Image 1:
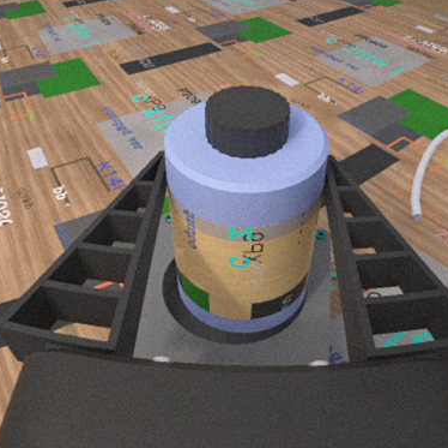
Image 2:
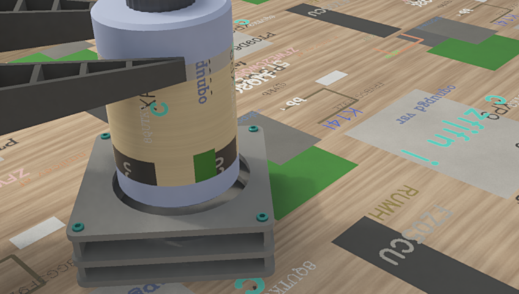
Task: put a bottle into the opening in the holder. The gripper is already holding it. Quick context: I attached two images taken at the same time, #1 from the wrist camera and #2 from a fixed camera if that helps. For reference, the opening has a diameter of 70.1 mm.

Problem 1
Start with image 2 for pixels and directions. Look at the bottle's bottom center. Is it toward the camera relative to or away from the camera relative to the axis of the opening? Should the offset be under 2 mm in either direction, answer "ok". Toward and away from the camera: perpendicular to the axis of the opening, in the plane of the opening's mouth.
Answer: Toward
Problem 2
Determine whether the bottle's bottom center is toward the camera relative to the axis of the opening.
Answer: Yes
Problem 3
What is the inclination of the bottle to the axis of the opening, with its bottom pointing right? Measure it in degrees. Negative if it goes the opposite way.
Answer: 0
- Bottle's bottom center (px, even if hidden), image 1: [242, 283]
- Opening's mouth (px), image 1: [234, 284]
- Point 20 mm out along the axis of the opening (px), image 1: [234, 259]
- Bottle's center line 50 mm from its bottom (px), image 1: [244, 211]
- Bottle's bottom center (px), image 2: [179, 174]
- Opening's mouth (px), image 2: [181, 174]
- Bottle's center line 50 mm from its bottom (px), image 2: [170, 84]
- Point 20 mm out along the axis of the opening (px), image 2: [178, 140]
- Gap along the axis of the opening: 2.5 mm
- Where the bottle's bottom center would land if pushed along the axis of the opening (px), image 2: [180, 178]
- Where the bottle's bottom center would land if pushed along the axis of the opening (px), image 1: [242, 286]
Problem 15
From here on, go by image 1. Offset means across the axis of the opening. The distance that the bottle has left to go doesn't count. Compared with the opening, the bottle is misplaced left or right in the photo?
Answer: Right
